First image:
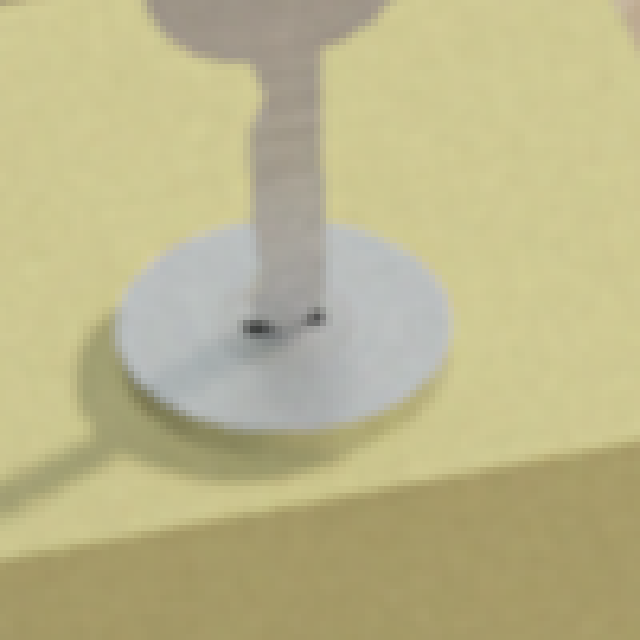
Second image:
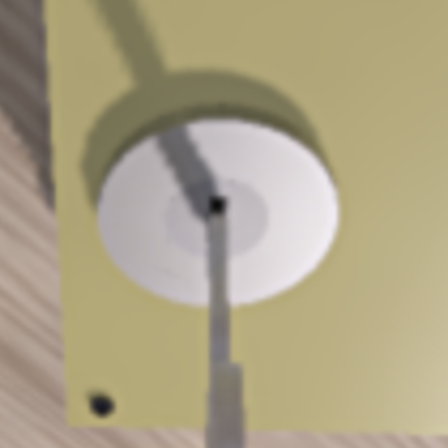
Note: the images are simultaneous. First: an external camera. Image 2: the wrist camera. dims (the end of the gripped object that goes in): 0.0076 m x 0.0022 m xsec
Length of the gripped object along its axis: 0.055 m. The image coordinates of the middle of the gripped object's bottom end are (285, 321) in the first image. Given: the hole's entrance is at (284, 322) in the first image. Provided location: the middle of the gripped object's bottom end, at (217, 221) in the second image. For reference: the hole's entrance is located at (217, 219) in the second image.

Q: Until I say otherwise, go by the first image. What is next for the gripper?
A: It's lined up and straight, so guide it straight in.
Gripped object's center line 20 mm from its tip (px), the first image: (280, 145)
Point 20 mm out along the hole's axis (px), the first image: (279, 147)
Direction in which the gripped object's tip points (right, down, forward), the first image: [-0.02, 0.73, 0.68]
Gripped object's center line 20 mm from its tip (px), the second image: (219, 333)
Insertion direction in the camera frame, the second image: [0.01, -0.81, 0.59]
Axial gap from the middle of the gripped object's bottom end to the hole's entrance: 0.2 mm
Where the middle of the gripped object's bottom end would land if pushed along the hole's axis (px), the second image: (217, 220)
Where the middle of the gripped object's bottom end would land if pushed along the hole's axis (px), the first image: (285, 322)
